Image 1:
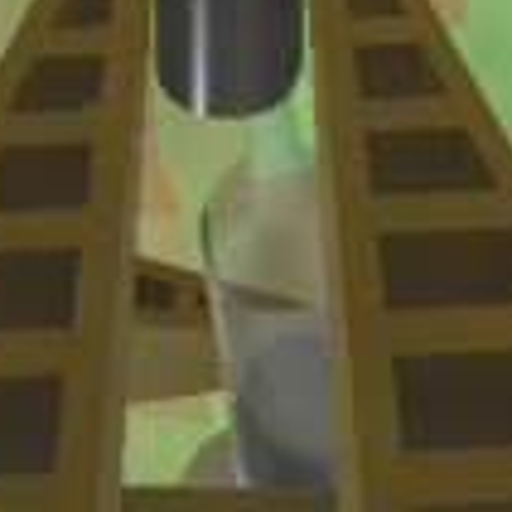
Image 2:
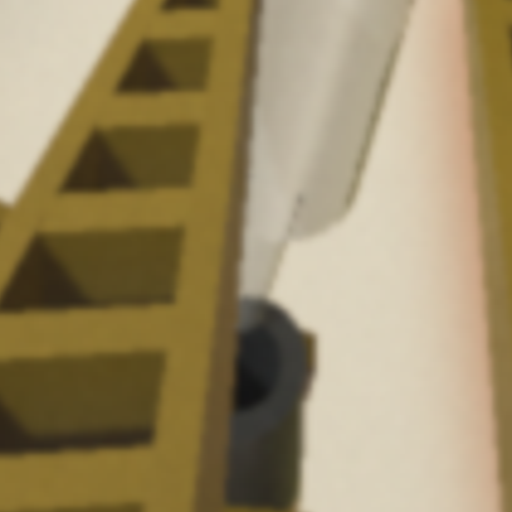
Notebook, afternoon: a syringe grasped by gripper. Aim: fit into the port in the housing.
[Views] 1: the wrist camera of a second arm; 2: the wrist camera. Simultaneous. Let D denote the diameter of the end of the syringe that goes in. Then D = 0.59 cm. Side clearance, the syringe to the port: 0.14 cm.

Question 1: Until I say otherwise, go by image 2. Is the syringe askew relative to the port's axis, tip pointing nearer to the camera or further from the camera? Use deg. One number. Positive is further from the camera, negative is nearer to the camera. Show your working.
Tip at (241, 308)
30 mm back along its center line: (303, 85)
If it were straight, that would be at (244, 106)
The difference has a component of 20.3 px further from the camera
At about 9.01 px/mm, that's 20.3 / 9.01 = 2.3 mm
Its back end leans asin(2.3 / 30) = 4° that way, so its tip points nearer to the camera
Answer: -4
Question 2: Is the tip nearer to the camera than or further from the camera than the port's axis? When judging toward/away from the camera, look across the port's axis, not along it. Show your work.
Image 2: tip at (241, 308), port at (240, 365)
Image 1: tip at (266, 90), port at (229, 59)
Let g be the gap along the axis, d the offset away from image 2's camera, and s the offset to the right in image 2
s ≈ 0.1 mm
In image 2 it looks 4.8 mm out along the axis: 0.51 g + 0.86 d = 4.8
In image 1 it looks 2.7 mm out along the axis: 0.75 g + 0.05 d - 0.66 s = 2.7
Solving: g = 3.5 mm, d = 3.5 mm
Answer: further
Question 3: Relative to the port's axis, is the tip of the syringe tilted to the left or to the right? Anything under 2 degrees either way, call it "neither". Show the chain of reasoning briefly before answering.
Tip at (241, 308)
30 mm back along its center line: (303, 85)
If it were straight, that would be at (244, 106)
The difference has a component of 59.5 px to the right
At about 10.22 px/mm, that's 59.5 / 10.22 = 5.8 mm
Its back end leans asin(5.8 / 30) = 11° that way, so its tip points to the left
Answer: left
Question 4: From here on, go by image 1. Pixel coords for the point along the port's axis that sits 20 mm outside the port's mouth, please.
(229, 234)
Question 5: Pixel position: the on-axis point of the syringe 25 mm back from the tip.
(285, 256)
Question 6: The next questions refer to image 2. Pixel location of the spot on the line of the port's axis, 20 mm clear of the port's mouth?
(241, 235)
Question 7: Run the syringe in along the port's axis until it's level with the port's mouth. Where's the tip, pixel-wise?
(241, 329)
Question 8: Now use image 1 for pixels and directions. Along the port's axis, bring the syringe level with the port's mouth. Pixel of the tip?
(266, 59)
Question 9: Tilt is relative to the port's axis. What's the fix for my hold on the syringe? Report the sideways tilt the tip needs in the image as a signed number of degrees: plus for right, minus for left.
5°
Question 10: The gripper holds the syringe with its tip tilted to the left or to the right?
The tip is tilted to the left.
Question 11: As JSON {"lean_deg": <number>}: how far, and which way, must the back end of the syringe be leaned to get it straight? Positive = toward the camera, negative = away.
{"lean_deg": 11}
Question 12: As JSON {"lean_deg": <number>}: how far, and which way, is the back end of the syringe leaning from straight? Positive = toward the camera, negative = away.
{"lean_deg": -11}
